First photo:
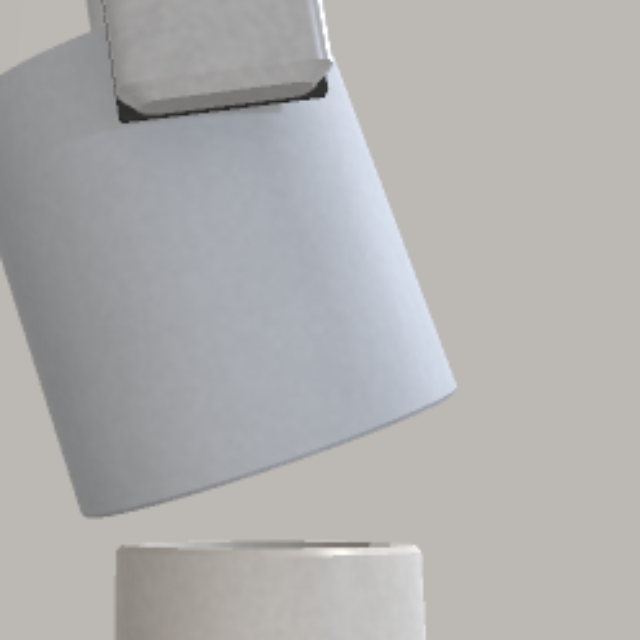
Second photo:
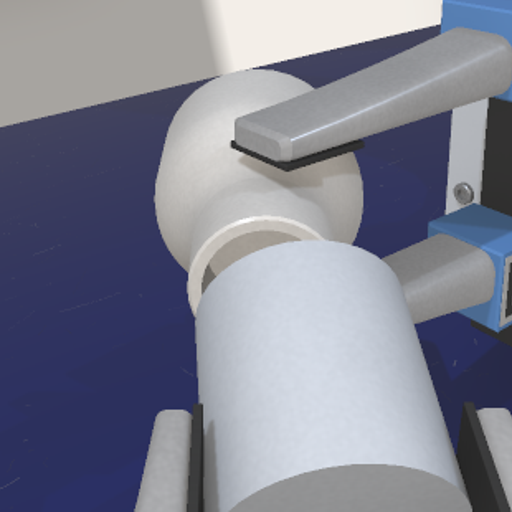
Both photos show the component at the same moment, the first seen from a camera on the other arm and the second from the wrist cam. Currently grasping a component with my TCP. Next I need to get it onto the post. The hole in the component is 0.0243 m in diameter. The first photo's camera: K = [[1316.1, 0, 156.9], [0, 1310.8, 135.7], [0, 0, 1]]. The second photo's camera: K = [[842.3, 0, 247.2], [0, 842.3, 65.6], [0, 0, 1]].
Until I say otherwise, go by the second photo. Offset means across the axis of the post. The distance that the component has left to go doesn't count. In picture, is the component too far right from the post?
Yes
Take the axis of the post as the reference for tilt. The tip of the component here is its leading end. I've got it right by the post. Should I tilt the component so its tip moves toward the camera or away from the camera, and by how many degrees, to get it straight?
Tip away from the camera, 19°
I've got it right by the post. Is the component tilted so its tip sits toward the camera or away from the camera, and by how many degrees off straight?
Tip toward the camera, 19°
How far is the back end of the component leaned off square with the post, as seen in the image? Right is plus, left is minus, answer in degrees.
2°
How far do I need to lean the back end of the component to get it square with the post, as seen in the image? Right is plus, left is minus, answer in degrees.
-2°
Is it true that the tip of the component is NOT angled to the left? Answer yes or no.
no
